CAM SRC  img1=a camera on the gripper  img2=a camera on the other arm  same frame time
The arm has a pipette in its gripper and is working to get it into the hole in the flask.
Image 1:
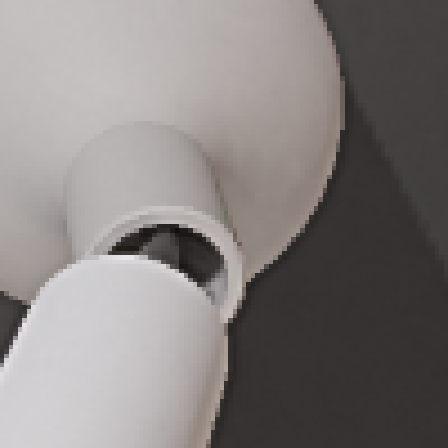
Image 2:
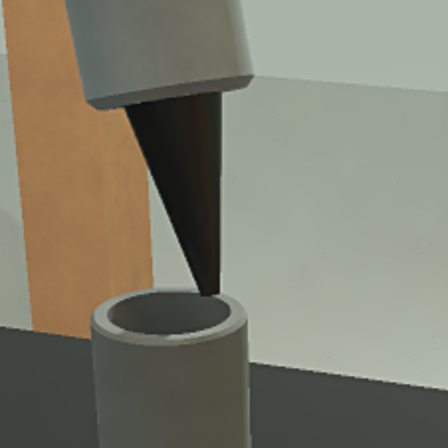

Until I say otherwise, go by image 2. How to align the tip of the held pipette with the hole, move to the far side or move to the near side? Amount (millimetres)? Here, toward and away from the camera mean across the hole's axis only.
2.5 mm to the near side

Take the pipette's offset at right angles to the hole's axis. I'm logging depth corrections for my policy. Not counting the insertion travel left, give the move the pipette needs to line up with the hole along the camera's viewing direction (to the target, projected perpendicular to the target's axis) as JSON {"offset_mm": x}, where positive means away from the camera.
{"offset_mm": -2.5}

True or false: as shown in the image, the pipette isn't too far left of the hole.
True

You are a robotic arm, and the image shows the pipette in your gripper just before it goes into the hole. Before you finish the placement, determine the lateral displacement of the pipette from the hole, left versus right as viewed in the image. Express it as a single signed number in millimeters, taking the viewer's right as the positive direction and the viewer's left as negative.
+4.1 mm

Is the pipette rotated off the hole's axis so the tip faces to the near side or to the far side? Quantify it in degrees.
13.0° to the near side

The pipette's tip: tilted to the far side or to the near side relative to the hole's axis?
near side
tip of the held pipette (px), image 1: [166, 239]
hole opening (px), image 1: [162, 284]
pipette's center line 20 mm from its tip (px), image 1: [126, 345]
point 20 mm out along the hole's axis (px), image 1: [189, 394]
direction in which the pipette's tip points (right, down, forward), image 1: [0.30, -0.44, 0.85]
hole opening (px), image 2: [169, 312]
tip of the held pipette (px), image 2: [210, 295]
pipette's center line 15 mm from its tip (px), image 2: [181, 143]
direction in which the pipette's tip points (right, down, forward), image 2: [0.16, 0.97, 0.21]
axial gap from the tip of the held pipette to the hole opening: 0.7 mm
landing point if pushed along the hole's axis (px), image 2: [210, 302]
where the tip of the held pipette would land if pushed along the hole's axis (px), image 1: [165, 236]
